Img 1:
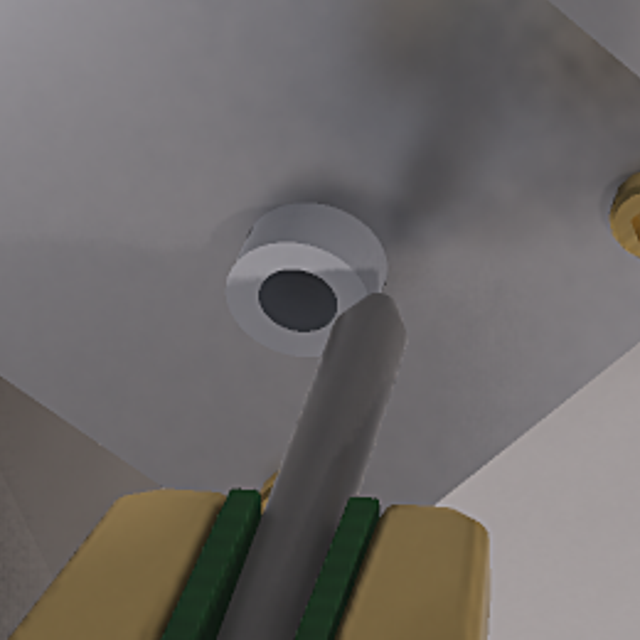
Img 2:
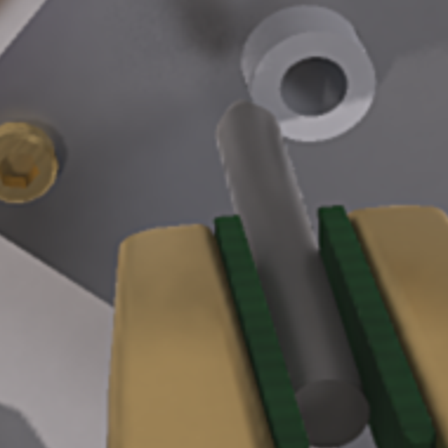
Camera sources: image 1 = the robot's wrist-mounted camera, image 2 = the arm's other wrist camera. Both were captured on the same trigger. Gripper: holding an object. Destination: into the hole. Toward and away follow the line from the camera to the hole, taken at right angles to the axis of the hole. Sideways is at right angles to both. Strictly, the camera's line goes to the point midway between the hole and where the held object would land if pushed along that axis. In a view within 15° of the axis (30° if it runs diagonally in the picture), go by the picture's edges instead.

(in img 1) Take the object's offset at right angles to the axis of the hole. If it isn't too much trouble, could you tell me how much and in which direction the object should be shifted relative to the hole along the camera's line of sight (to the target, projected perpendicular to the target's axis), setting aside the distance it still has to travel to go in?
2.6 mm away from the camera
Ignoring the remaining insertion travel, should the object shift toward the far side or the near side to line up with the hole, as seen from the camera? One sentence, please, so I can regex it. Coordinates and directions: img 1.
It should shift toward the far side.
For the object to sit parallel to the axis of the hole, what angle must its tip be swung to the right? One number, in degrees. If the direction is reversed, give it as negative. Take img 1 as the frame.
2
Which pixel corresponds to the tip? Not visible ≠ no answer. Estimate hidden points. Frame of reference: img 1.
(379, 307)
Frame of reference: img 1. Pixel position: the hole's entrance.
(298, 300)
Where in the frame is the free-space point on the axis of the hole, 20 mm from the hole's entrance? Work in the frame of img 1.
(175, 565)
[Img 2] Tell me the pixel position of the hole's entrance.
(313, 86)
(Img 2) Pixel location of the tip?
(242, 114)
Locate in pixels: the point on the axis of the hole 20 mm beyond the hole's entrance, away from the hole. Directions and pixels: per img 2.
(394, 269)
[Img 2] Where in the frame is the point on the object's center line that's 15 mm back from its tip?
(280, 247)
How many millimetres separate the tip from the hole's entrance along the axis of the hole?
1.1 mm
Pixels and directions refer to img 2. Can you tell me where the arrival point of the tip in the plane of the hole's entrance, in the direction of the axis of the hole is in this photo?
(239, 105)
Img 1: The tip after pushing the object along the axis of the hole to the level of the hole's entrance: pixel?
(384, 294)
